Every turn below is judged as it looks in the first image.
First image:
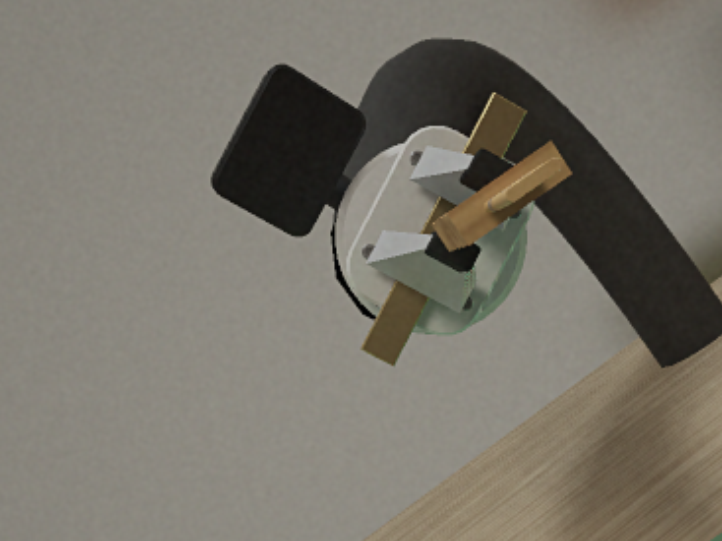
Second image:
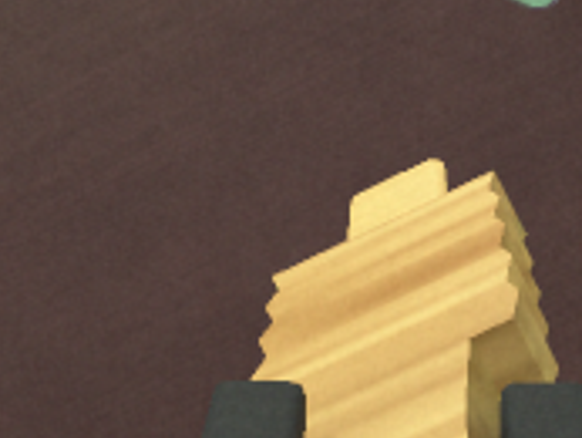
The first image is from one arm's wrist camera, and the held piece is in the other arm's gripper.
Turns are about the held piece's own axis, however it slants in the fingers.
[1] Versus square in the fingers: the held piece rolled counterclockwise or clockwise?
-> clockwise

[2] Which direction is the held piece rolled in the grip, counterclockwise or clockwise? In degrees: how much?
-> 27° clockwise

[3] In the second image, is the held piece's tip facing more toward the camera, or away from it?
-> away
